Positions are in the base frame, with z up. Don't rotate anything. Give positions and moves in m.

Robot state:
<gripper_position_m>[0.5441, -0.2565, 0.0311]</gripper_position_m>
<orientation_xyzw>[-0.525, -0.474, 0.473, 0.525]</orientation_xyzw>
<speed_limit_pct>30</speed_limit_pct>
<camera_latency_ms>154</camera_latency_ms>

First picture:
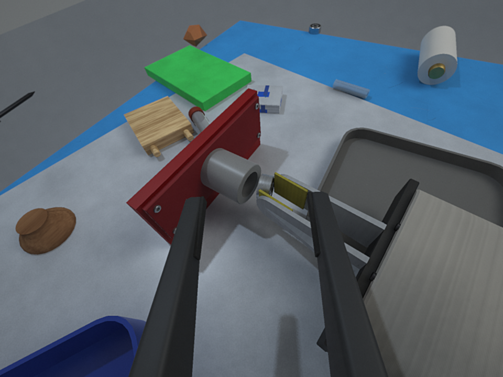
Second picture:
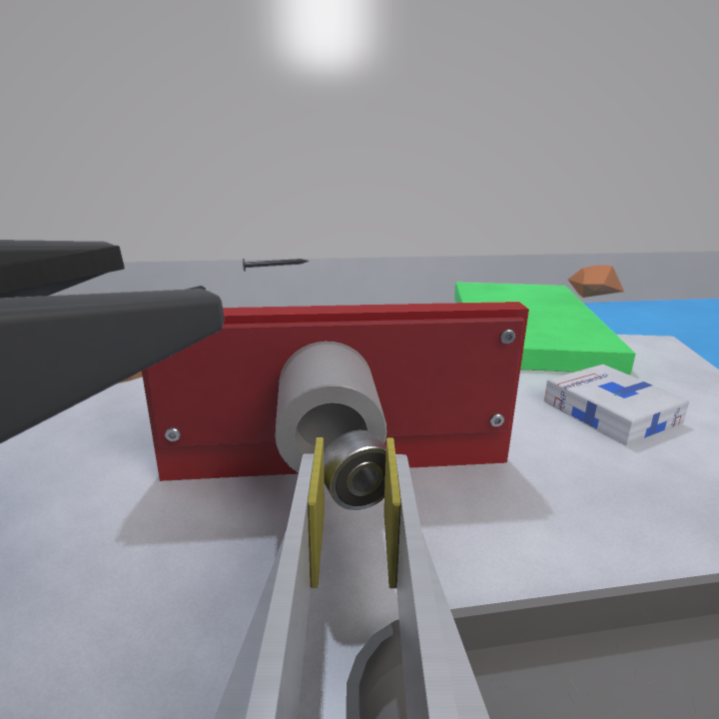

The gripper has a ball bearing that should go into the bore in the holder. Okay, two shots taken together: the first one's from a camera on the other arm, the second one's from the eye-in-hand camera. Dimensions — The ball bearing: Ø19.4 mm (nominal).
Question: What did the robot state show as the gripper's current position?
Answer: [0.5441, -0.2565, 0.0311]
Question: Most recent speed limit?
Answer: 30%
